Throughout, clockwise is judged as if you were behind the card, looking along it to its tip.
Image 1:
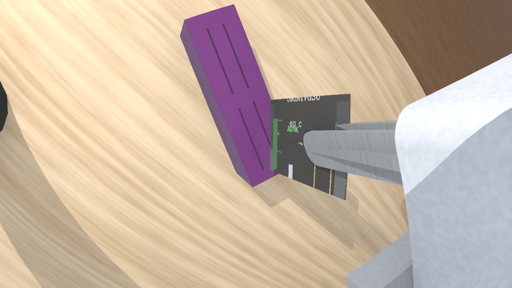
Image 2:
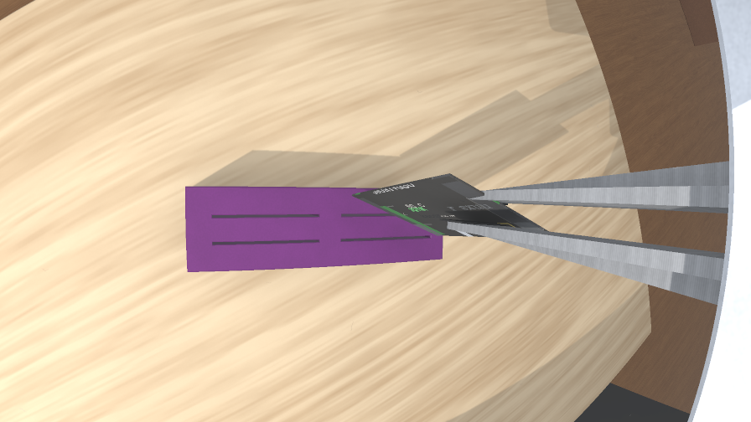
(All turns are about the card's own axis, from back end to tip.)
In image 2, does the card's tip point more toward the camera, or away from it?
away
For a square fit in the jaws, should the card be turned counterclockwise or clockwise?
counterclockwise
